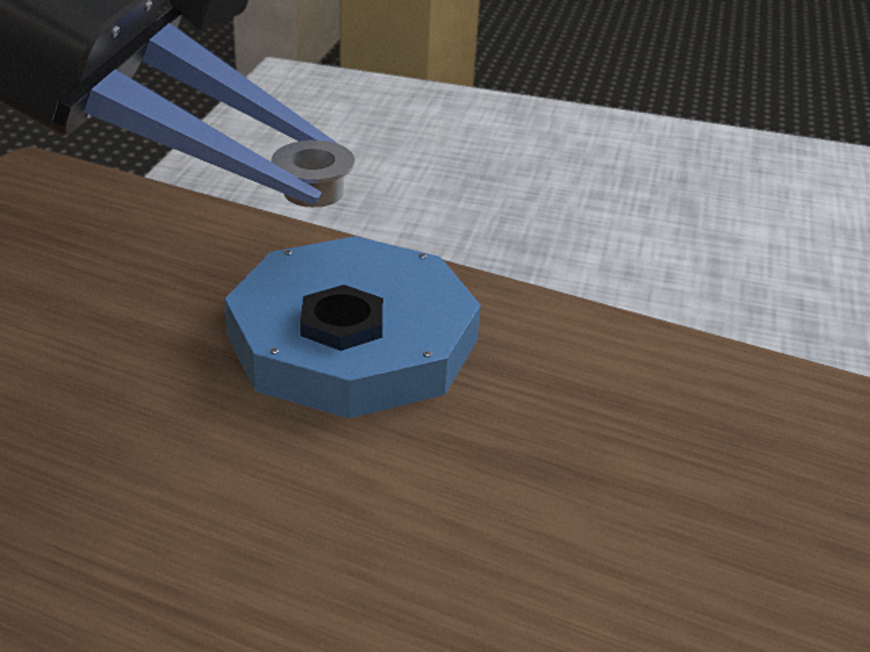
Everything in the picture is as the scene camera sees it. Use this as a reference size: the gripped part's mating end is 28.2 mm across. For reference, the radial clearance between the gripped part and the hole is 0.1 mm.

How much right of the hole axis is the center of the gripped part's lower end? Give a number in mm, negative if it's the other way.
-13.4
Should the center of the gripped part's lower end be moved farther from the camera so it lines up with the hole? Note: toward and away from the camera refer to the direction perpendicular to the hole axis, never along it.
no
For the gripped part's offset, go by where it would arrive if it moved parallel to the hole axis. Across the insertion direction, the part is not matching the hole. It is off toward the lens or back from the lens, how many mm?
Back from the lens, 4.5 mm.
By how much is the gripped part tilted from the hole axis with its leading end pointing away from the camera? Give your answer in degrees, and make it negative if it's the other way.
1
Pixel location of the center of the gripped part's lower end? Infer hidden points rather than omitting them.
[313, 192]
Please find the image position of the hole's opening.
[342, 310]
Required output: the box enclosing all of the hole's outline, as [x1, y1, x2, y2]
[313, 294, 370, 326]
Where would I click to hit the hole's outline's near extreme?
[342, 326]
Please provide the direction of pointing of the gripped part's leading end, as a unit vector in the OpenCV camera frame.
[-0.04, 0.81, 0.59]
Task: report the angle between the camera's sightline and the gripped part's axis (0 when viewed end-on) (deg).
60 deg
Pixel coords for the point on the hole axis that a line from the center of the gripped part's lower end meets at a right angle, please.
[342, 197]
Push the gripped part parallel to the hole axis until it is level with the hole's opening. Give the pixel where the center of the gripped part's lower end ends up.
[315, 304]
